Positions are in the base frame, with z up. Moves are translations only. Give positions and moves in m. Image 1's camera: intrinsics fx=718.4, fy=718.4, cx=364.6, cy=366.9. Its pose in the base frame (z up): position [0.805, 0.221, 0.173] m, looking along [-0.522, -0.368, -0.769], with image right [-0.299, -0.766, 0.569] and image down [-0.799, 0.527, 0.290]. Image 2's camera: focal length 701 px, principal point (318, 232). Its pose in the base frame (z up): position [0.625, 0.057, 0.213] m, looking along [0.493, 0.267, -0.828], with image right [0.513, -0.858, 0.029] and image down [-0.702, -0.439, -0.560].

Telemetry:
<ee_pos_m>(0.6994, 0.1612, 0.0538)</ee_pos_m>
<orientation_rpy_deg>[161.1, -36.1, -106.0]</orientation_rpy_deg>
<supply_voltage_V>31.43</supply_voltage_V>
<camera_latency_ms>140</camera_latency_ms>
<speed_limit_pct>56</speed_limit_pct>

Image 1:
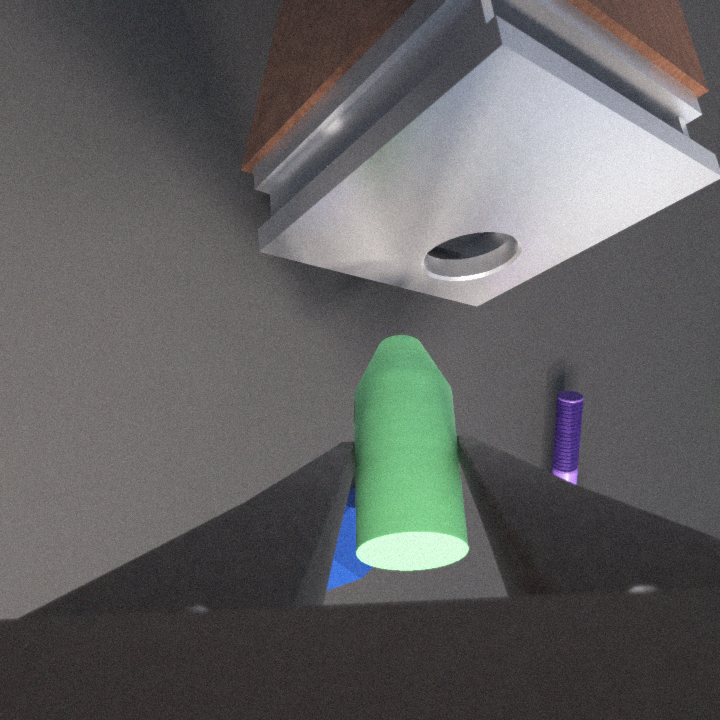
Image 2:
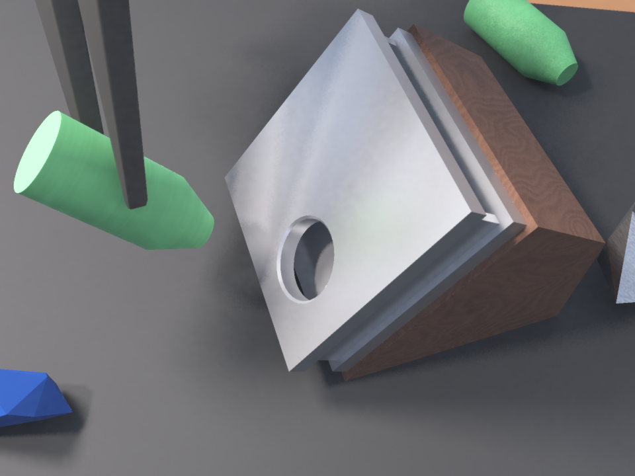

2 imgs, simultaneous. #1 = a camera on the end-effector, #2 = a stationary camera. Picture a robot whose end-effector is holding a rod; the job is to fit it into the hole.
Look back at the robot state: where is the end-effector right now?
(0.6994, 0.1612, 0.0538)

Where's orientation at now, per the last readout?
[161.1, -36.1, -106.0]

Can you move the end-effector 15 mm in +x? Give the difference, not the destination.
(0.0150, 0.0000, 0.0000)

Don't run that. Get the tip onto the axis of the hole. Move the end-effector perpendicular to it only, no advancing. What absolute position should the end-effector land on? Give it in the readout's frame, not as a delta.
(0.6943, 0.1428, 0.0650)
